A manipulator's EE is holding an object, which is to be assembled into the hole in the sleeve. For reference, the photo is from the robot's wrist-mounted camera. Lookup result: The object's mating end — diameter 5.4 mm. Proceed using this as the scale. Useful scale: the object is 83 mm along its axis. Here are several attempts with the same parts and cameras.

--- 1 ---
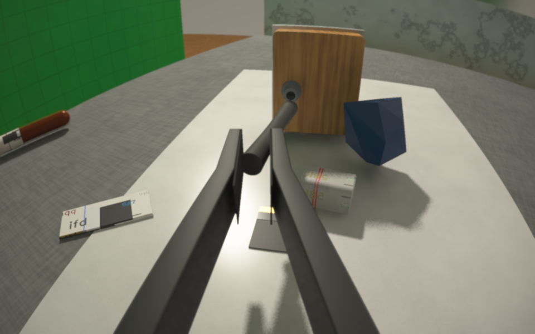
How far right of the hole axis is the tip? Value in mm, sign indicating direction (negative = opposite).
1.7
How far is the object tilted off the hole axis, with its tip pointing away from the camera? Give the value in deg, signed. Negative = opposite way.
5
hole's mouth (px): (290, 95)
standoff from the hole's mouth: 12.2 mm

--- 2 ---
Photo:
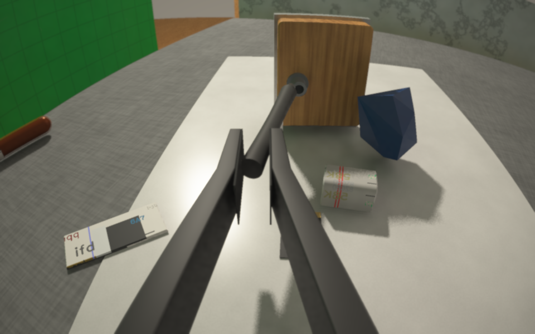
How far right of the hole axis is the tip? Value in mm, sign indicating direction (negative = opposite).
-4.4
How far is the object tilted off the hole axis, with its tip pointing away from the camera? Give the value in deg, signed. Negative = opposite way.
3
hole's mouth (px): (298, 89)
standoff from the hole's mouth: 3.2 mm
